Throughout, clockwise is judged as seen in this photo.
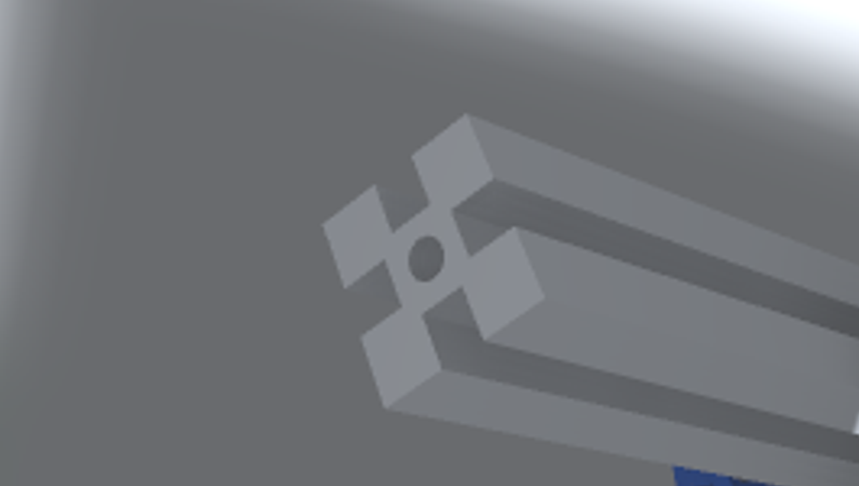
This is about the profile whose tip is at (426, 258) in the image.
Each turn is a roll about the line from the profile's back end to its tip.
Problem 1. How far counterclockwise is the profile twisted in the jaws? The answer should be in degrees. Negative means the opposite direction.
18

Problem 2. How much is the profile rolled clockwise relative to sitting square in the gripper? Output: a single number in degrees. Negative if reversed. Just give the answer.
-18
